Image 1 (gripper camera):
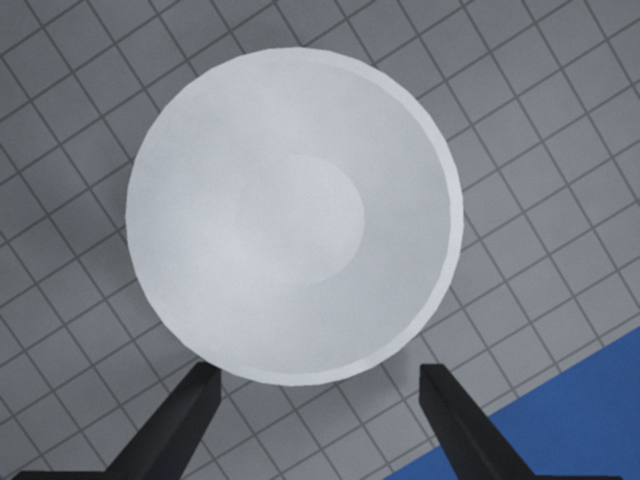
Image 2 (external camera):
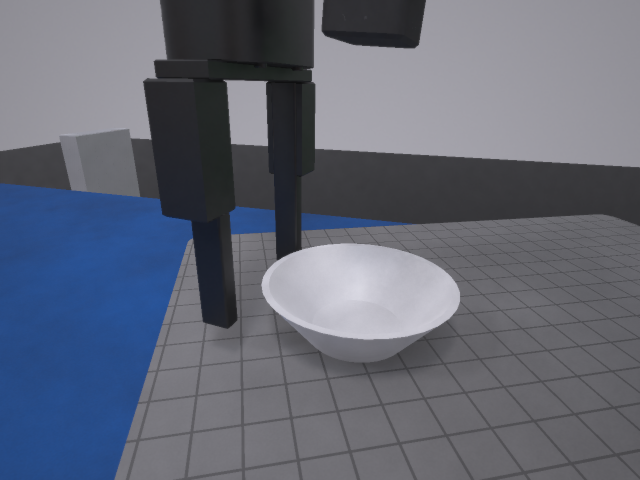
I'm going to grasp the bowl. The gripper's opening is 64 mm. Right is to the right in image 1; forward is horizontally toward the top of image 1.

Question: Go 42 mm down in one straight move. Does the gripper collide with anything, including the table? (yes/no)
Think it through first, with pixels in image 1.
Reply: Path of the gripper's tip: [320, 383] to [320, 338]
Height above the table: 18 mm to -24 mm
After 19 mm, a finger hits the table at [407, 344].
Answer: yes
